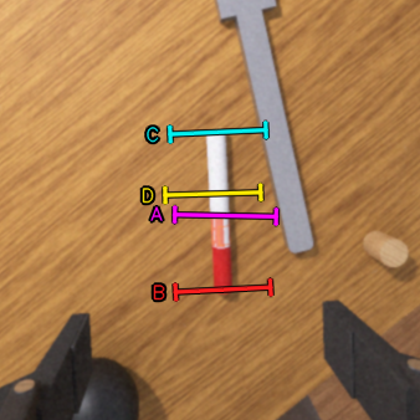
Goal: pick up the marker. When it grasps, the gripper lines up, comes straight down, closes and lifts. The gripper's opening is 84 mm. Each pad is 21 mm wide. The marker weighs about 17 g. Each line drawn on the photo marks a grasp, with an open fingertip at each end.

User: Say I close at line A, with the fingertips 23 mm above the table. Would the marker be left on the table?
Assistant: Yes.
